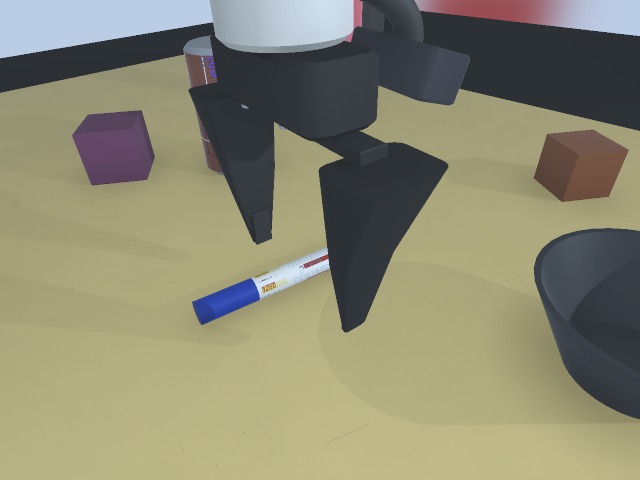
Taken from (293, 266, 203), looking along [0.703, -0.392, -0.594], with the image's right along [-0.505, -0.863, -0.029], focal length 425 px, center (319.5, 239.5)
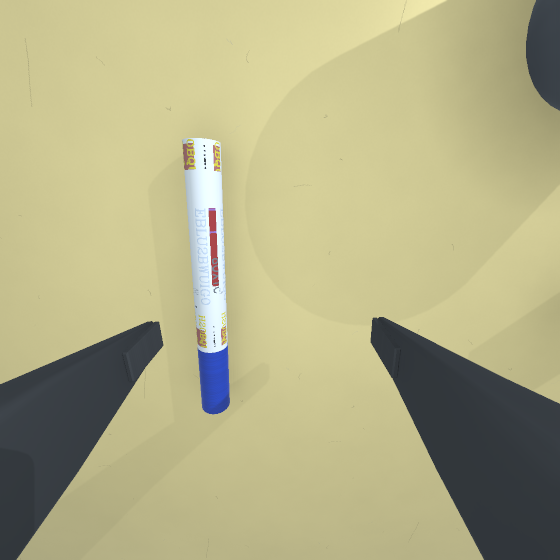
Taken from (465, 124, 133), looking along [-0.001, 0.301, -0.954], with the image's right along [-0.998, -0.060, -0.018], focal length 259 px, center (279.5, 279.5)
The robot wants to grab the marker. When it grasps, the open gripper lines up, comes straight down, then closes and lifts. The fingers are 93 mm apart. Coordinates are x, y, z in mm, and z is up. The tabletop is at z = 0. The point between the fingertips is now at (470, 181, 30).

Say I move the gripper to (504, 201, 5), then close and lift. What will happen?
It's held firmly, and lifts cleanly.

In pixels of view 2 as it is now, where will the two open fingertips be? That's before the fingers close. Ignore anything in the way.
(124, 340) and (290, 337)
